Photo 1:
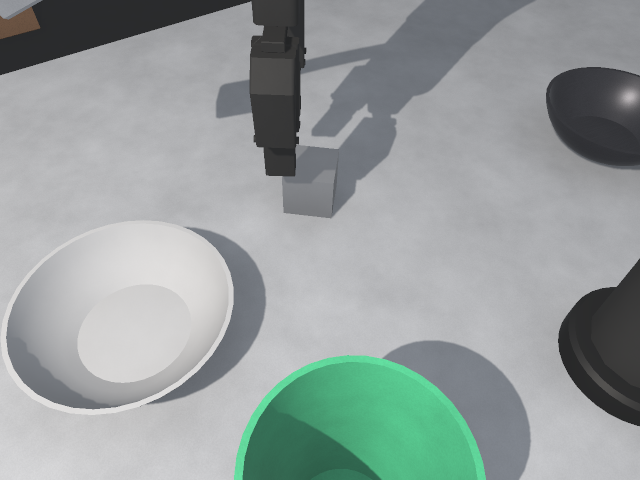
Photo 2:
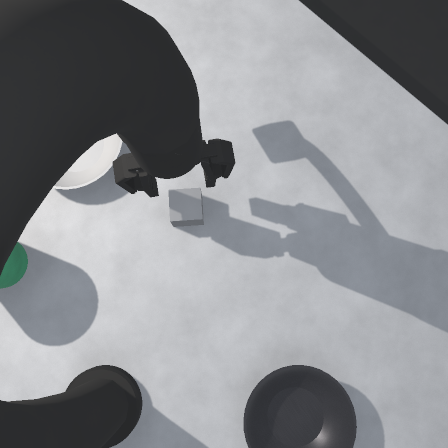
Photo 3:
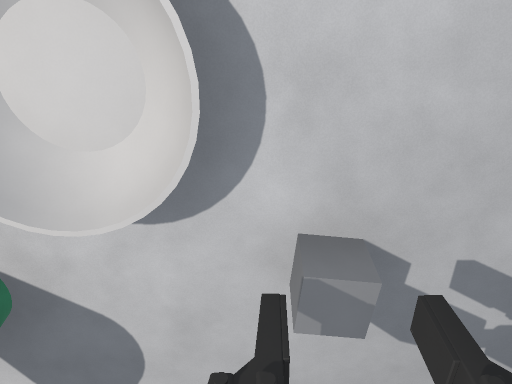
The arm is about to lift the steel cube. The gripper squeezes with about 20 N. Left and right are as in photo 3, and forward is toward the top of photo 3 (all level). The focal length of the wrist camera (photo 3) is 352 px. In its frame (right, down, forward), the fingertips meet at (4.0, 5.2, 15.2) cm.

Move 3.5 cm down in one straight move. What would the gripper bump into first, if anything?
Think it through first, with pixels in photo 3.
Path of the gripper's tip: (349, 311) to (335, 261)
Height above the table: 6.0 cm to 2.5 cm
Nothing is in the way.
Answer: Nothing

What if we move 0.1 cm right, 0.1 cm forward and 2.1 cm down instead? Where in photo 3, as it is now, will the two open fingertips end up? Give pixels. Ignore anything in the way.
(284, 277) and (399, 278)

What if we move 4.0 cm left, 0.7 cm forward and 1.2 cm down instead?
(198, 277) and (318, 278)

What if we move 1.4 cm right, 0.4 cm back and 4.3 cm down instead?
(306, 259) and (408, 259)

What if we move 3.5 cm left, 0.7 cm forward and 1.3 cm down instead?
(209, 276) and (328, 276)

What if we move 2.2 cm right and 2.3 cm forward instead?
(342, 271) and (480, 271)

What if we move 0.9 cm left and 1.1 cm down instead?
(265, 292) and (385, 293)

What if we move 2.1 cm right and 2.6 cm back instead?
(327, 353) and (448, 354)
